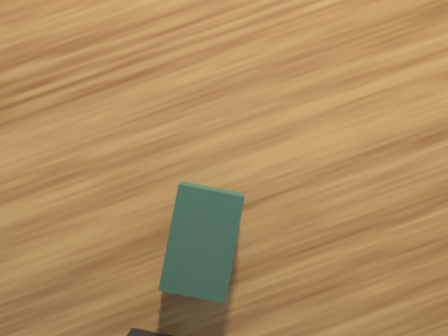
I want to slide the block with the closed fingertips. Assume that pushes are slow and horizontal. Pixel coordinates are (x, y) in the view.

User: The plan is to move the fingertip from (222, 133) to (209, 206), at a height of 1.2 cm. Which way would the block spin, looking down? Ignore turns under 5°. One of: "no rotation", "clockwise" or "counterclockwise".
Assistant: no rotation
